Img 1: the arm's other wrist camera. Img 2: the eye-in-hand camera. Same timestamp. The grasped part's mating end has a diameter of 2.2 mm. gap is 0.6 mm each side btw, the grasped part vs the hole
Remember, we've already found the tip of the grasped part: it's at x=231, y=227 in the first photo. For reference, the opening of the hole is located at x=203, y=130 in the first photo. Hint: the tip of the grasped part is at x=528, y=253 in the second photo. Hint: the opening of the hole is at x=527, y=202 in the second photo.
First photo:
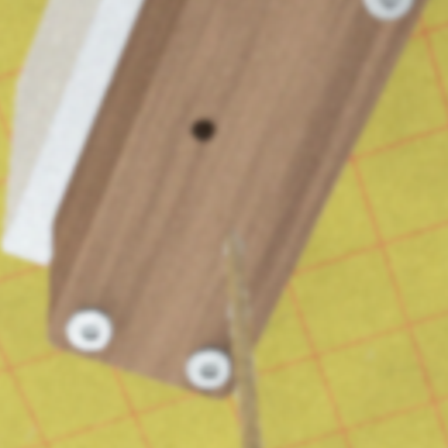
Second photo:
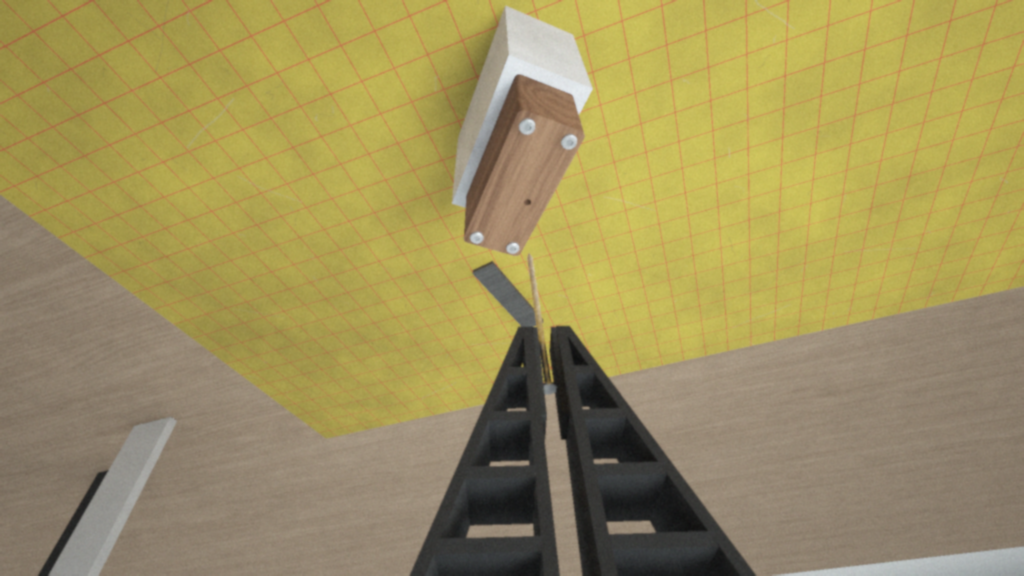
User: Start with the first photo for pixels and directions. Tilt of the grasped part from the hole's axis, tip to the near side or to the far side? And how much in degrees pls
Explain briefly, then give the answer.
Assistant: Tip at x=231, y=227
30 mm back along its center line: x=246, y=384
If it were straight, that would be at x=254, y=359
The difference has a component of 23.9 px to the far side
At about 8.12 px/mm, that's 23.9 / 8.12 = 2.9 mm
Its tail end leans asin(2.9 / 30) = 6° that way, so its tip points to the near side
Answer: 6° to the near side
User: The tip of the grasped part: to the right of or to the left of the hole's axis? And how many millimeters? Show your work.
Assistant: Tip at x=231, y=227, hole at x=203, y=130
Gap along the axis ≈ 32.7 mm
Pushed straight in, it lands at x=212, y=118
Its miss has a component of 10.9 px right
Scale that way ≈ 7.34 px/mm
Offset = 10.9 / 7.34 = 1.5 mm
Answer: 1.5 mm right
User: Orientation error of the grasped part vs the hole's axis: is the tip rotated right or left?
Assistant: right
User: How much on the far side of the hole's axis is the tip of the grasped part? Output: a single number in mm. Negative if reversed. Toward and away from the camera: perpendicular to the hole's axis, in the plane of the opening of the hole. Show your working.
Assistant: The first photo: tip at x=231, y=227, hole at x=203, y=130
The second photo: tip at x=528, y=253, hole at x=527, y=202
Let g be the gap along the axis, d the offset away from the first photo's camera, and s the offset to the right in the first photo
s ≈ 1.5 mm
In the first photo it looks 11.9 mm out along the axis: 0.41 g + 0.91 d - 0.01 s = 11.9
In the second photo it looks 20.4 mm out along the axis: 0.58 g - 0.81 d + 0.05 s = 20.4
Solving: g = 32.7 mm, d = -1.7 mm
Answer: -1.7
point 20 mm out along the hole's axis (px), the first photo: x=213, y=194
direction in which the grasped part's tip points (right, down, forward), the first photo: [0.00, -0.58, 0.81]
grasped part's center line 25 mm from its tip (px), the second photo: x=534, y=292
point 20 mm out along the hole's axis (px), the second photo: x=530, y=230
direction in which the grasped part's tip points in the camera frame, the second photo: [-0.05, -0.62, 0.78]
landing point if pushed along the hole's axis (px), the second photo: x=524, y=205
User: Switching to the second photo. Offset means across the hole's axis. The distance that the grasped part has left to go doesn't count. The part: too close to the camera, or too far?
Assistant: Too far
